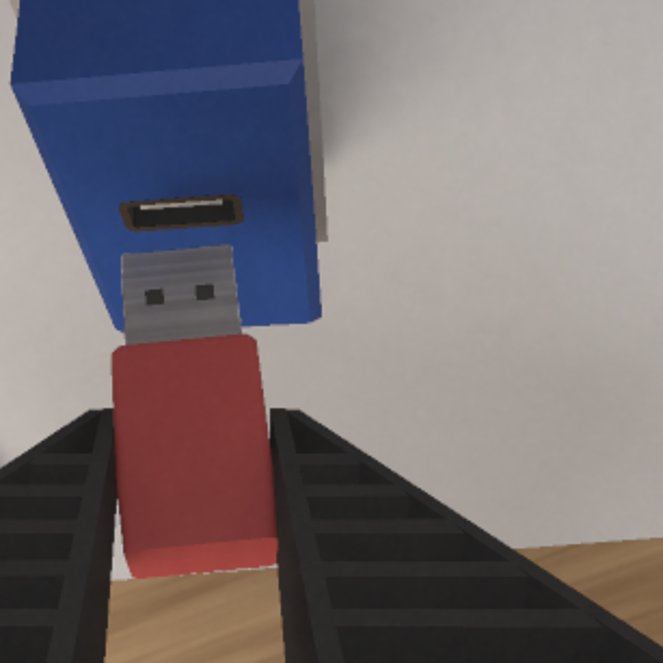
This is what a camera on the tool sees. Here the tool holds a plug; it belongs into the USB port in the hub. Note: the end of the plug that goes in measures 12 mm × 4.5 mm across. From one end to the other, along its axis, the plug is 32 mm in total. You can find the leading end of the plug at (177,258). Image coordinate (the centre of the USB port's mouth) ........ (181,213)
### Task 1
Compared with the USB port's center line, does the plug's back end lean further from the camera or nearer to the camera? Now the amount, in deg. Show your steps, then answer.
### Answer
Leading end at (177,258)
30 mm back along its center line: (200,536)
If it were straight, that would be at (175,539)
The difference has a component of 1.9 px nearer to the camera
At about 3.03 px/mm, that's 1.9 / 3.03 = 0.6 mm
Its back end leans asin(0.6 / 30) = 1° that way, so its leading end points further from the camera
So: Nearer, 1°
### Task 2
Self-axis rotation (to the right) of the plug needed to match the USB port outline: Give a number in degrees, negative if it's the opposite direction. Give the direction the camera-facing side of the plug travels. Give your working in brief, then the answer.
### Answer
Across its leading end, its midline runs from (122,263) to (231,253)
Matched to the USB port, that would run from (123,266) to (231,251)
So it's rolled about 5° to the right
So: -5
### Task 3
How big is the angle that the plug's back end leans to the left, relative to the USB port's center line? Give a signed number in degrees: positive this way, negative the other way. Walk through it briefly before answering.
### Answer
Leading end at (177,258)
30 mm back along its center line: (200,536)
If it were straight, that would be at (175,539)
The difference has a component of 25.3 px to the right
At about 10.73 px/mm, that's 25.3 / 10.73 = 2.4 mm
Its back end leans asin(2.4 / 30) = 5° that way, so its leading end points to the left
So: -5
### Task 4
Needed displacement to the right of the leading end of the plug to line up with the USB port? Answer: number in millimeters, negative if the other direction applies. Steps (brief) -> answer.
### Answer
Leading end at (177,258), USB port at (181,213)
Gap along the axis ≈ 8.1 mm
Pushed straight in, it lands at (177,196)
Its miss has a component of 4.5 px to the left
Scale that way ≈ 8.7 px/mm
Offset = 4.5 / 8.7 = 0.5 mm
So: 0.5
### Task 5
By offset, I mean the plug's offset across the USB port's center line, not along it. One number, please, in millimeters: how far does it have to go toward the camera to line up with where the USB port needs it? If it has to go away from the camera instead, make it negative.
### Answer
-3.6 mm
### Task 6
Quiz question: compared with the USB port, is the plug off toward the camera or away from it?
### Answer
Toward it
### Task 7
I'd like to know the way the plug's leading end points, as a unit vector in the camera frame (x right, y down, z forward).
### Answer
[-0.08, -0.81, 0.59]
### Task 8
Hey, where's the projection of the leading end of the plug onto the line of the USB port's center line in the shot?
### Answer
(181,274)
